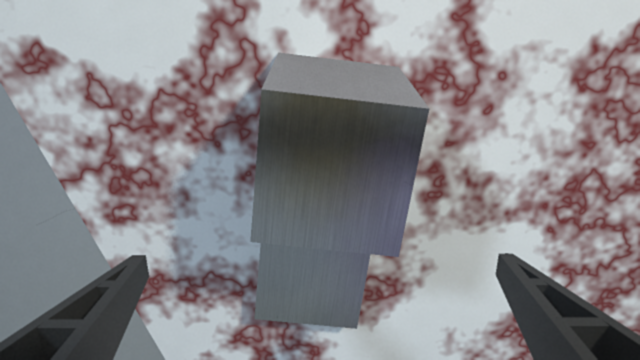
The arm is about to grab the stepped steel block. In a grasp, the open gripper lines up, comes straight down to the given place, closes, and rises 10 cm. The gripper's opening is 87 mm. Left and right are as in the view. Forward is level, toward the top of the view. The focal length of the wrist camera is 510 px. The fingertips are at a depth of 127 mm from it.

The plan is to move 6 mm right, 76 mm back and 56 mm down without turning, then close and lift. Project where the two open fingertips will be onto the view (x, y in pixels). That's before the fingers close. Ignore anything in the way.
[228, 349] and [442, 348]

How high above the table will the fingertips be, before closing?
18 mm

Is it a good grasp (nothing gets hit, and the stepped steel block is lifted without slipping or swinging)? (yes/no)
no

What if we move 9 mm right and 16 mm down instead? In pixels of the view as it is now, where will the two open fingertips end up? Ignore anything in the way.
[197, 234] and [511, 233]

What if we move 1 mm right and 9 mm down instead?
[161, 247] and [490, 246]

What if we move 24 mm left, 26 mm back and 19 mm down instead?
[98, 303] and [385, 302]
